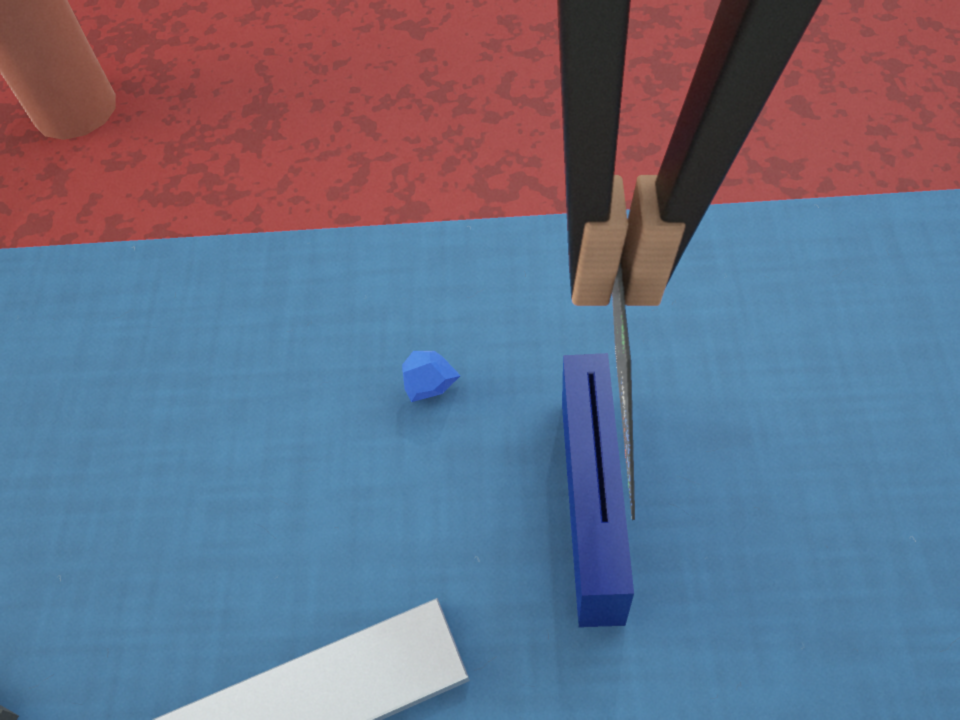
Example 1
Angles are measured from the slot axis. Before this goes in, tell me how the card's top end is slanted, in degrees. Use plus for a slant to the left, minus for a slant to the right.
+5°
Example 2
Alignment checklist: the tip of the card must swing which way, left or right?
left
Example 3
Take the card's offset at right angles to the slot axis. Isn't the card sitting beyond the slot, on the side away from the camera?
No
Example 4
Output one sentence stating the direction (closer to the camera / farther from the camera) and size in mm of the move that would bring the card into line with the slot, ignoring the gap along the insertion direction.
Move it 13.9 mm farther from the camera.
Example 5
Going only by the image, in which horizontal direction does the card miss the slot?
Rightward
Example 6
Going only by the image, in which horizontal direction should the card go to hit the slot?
Leftward
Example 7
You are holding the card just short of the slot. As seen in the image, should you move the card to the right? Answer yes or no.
No
